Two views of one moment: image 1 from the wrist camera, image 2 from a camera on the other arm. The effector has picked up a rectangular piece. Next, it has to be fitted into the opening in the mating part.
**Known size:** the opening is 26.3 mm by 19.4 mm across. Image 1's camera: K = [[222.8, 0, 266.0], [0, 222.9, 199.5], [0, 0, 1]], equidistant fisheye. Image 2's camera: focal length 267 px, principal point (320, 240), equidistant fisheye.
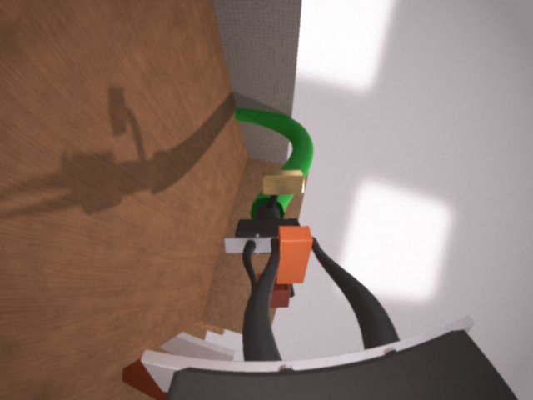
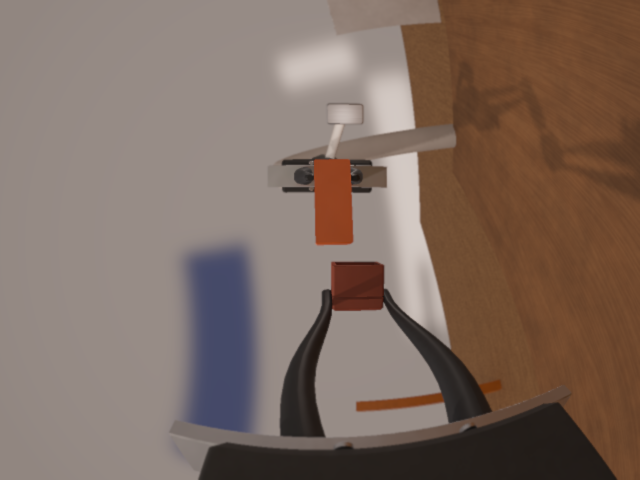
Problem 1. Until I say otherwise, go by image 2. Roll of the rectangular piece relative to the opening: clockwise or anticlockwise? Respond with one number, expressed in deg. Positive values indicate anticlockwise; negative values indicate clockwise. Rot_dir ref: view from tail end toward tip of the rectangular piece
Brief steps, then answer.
Across its tip, its midline runs from (316, 244) to (350, 244)
Matched to the opening, that would run from (316, 244) to (350, 244)
So it's rolled about 0°
Answer: 0
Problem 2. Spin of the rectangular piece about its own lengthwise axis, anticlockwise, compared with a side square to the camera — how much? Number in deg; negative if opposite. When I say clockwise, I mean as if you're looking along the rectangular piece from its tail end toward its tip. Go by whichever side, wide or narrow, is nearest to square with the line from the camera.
3
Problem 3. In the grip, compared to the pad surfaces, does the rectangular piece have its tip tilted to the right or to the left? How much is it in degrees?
right, 1°
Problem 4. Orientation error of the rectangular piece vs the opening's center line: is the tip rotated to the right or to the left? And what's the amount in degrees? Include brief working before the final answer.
Tip at (333, 244)
50 mm back along its center line: (331, 168)
If it were straight, that would be at (333, 166)
The difference has a component of 2.2 px to the left
At about 1.53 px/mm, that's 2.2 / 1.53 = 1.4 mm
Its tail end leans asin(1.4 / 50) = 2° that way, so its tip points to the right
Answer: right, 2°
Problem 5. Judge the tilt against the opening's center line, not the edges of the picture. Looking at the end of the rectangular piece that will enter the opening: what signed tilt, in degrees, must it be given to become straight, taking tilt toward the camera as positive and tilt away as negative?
-5°
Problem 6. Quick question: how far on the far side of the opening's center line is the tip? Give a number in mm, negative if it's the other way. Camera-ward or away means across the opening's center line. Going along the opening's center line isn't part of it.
2.5
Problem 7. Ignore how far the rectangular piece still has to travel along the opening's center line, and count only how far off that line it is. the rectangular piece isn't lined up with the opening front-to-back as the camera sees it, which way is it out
back, away from the camera
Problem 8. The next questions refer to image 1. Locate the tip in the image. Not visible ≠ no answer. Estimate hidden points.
(289, 276)
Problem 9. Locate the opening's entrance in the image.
(273, 282)
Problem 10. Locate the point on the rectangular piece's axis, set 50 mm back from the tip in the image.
(295, 236)
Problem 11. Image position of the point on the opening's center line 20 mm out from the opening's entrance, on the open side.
(273, 267)
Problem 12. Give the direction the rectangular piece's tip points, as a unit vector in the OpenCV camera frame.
[-0.02, 0.82, 0.57]
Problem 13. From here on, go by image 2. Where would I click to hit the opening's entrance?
(356, 263)
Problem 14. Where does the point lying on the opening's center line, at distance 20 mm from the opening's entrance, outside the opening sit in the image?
(356, 231)
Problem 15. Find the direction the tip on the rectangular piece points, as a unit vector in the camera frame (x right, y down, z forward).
[0.02, 1.00, -0.08]
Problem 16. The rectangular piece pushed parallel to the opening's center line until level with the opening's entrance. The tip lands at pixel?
(333, 262)
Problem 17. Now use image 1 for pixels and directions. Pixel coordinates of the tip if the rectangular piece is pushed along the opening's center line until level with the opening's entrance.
(288, 284)
